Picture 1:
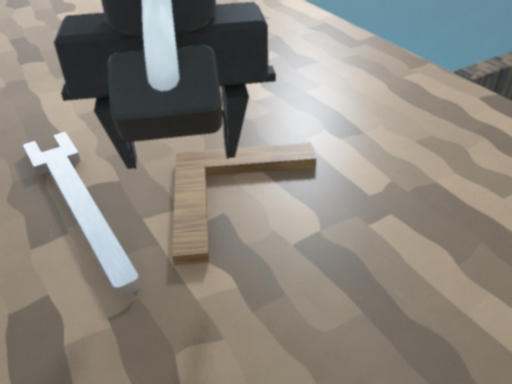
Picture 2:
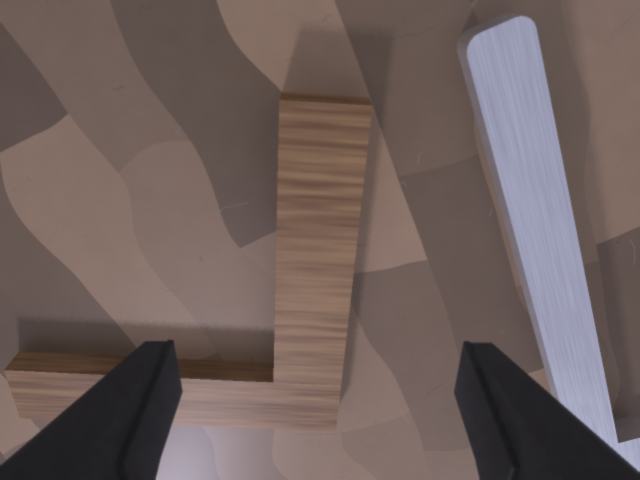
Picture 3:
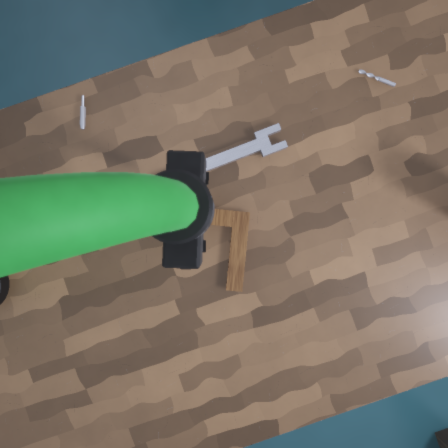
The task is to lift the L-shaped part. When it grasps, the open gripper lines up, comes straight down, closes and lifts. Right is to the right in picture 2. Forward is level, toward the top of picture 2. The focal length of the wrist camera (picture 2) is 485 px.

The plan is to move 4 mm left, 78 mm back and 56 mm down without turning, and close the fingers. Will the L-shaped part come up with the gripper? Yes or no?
No

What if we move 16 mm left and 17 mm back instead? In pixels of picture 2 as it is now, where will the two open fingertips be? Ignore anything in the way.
(120, 419) and (380, 420)

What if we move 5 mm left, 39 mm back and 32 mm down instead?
(206, 387) and (402, 388)
